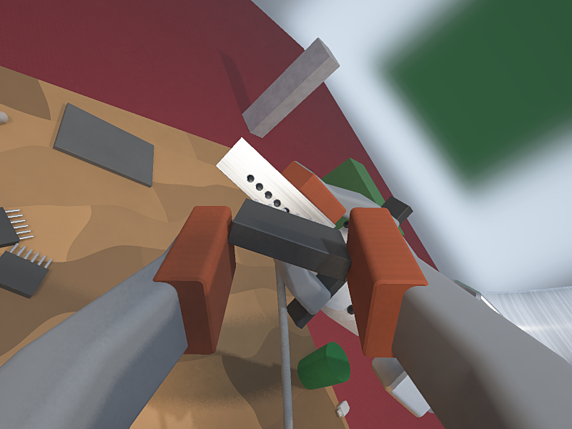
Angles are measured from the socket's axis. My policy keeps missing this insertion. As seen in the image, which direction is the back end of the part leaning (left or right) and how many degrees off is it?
Left, 3 degrees
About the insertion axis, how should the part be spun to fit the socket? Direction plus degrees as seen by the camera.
CW 24°
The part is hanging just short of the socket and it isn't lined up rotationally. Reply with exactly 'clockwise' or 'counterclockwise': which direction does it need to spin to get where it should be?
clockwise
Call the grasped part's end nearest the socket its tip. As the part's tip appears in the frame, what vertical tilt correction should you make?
Tip tilted down
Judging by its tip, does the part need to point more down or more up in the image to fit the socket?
down
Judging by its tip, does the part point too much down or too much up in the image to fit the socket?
up
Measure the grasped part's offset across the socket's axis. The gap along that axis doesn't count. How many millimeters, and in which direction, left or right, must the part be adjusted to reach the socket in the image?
6.2 mm, left
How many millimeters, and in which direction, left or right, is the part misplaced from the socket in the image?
6.2 mm, right
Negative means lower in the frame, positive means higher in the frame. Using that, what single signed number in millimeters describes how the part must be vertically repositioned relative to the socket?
+4.4 mm
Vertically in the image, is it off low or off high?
Low
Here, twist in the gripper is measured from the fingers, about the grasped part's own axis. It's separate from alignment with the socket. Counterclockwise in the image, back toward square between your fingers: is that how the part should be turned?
Yes
